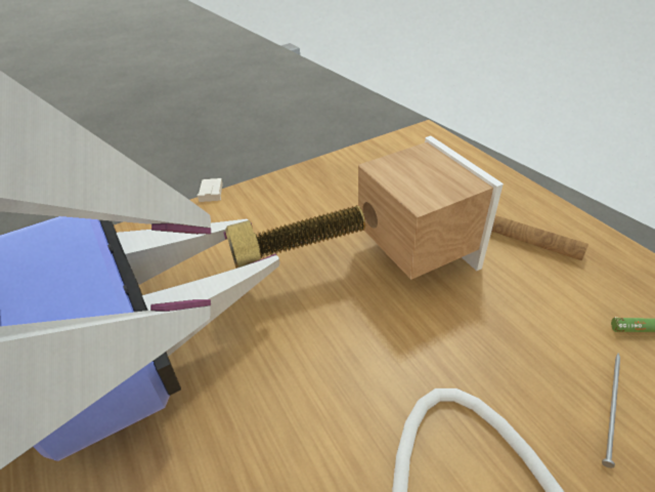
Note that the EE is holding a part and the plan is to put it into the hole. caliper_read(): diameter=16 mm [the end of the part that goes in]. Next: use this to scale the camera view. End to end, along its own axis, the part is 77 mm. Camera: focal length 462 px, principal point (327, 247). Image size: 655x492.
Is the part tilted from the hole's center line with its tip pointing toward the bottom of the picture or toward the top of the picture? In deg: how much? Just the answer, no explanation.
5° down
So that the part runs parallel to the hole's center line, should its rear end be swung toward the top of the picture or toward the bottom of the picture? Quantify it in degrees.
5° down
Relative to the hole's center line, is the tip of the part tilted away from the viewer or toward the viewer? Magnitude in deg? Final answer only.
8° toward
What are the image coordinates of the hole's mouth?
(370, 215)
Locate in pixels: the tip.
(361, 217)
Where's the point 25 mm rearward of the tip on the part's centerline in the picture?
(320, 228)
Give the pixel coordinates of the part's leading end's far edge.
(357, 219)
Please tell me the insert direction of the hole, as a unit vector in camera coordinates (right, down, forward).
[0.88, -0.34, 0.33]
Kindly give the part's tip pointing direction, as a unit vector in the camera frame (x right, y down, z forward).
[0.95, -0.26, 0.19]
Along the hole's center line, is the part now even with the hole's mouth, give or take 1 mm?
no
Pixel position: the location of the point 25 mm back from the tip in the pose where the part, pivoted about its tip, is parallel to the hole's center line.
(323, 231)
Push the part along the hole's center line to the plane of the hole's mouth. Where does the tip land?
(371, 213)
